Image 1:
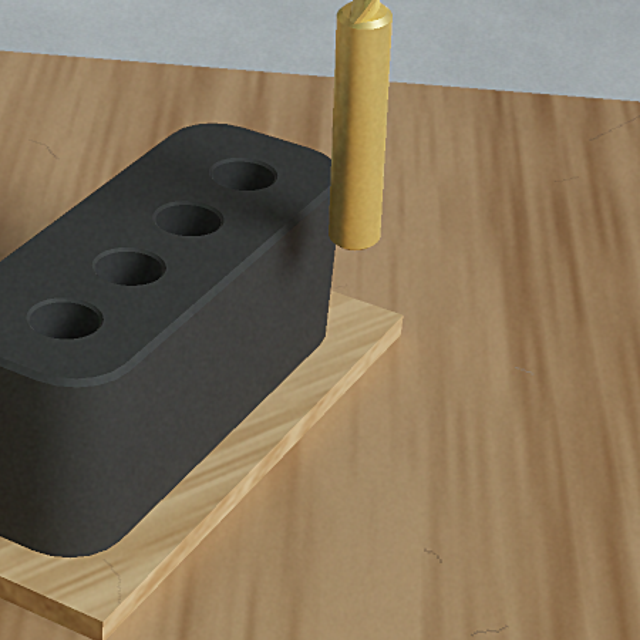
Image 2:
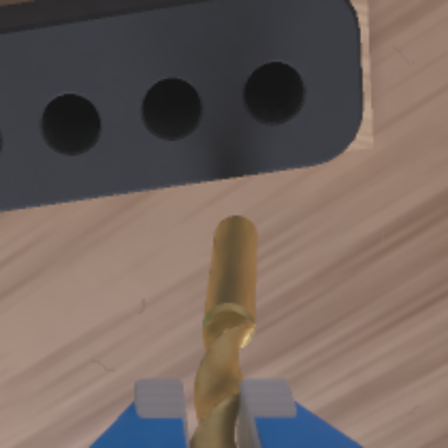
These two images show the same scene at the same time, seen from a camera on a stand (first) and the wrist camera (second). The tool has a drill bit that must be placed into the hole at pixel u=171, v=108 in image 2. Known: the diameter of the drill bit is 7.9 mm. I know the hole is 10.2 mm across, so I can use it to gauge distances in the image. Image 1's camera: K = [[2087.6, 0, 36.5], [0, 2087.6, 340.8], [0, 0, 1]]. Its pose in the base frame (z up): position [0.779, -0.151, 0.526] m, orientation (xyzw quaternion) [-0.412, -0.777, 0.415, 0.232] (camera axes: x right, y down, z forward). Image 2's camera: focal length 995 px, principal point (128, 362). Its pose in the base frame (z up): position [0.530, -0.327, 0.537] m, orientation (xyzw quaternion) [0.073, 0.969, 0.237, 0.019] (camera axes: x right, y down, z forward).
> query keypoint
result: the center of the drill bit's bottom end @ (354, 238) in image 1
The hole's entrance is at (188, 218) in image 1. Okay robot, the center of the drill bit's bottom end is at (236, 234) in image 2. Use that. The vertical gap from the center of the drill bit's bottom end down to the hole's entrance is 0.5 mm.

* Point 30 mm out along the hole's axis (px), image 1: (200, 42)
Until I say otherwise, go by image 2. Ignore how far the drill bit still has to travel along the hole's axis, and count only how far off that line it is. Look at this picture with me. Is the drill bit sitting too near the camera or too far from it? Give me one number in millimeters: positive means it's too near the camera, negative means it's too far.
-25.1 mm
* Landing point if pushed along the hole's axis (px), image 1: (353, 241)
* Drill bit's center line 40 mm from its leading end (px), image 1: (364, 9)
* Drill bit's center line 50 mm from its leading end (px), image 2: (225, 361)
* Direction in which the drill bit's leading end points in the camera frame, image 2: [0.12, -0.46, 0.88]
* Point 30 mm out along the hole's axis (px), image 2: (179, 156)
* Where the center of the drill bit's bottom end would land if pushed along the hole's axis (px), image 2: (235, 233)
